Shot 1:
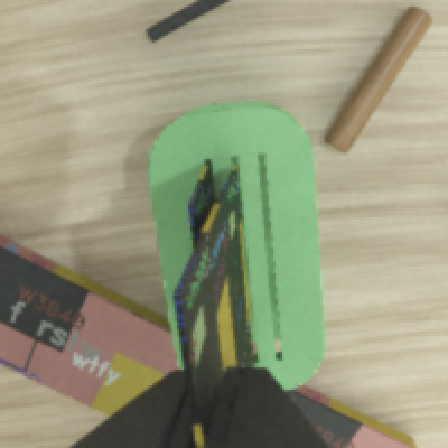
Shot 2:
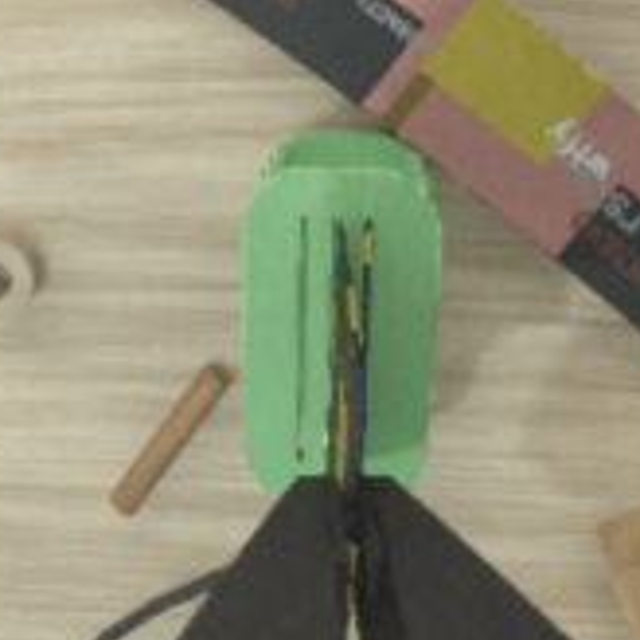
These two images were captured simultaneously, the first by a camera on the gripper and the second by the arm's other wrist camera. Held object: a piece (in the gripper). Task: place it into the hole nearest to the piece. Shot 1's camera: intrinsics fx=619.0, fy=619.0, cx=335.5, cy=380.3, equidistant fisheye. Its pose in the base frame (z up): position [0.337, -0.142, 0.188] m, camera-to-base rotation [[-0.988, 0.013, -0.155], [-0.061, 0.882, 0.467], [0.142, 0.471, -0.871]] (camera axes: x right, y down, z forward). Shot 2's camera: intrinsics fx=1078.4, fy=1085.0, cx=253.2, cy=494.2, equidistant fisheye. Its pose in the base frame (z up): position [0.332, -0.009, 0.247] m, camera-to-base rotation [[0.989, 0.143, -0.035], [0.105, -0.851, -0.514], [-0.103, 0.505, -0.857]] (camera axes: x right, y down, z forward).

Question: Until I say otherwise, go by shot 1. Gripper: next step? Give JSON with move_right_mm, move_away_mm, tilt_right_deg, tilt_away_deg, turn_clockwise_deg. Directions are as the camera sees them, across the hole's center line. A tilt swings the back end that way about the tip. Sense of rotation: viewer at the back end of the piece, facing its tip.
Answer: {"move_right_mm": 0.2, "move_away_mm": -1.6, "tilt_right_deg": 4, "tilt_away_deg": 0, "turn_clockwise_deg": -1}
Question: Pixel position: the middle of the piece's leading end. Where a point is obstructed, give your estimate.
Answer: (244, 274)
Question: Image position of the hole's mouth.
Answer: (245, 265)
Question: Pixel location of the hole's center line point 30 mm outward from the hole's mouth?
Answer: (246, 309)
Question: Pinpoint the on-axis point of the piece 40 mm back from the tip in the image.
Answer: (232, 343)
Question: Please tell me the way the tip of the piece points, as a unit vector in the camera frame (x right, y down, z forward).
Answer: [-0.08, -0.48, 0.87]
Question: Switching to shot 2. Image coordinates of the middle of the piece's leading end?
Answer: (334, 343)
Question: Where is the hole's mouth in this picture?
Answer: (332, 345)
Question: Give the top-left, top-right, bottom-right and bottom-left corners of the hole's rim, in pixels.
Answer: (332, 220), (340, 220), (333, 460), (325, 459)
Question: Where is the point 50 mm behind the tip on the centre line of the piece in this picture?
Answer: (342, 460)
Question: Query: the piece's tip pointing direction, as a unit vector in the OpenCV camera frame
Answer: [0.04, -0.51, 0.86]
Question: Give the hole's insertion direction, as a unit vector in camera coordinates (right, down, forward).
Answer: [0.10, -0.51, 0.86]
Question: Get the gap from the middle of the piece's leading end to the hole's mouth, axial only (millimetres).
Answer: 2.3 mm
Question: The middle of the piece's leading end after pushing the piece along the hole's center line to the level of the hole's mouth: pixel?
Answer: (334, 338)
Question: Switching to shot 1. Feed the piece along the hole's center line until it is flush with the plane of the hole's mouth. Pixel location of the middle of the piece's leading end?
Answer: (244, 271)
